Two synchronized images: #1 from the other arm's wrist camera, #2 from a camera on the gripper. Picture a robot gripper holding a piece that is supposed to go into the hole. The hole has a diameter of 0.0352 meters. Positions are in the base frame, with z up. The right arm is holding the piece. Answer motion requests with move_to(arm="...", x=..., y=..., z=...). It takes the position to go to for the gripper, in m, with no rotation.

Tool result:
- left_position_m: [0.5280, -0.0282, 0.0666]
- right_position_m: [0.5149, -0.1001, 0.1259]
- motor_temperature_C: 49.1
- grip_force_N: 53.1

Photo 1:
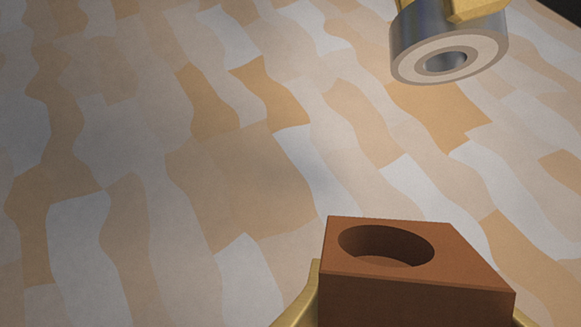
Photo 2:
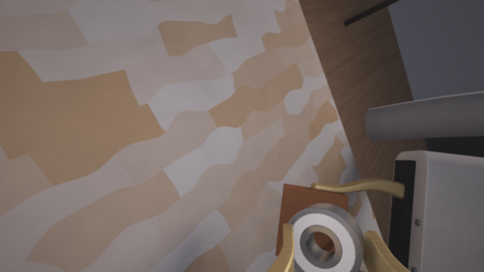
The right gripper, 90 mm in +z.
move_to(arm="right", x=0.5149, y=-0.1001, z=0.2159)
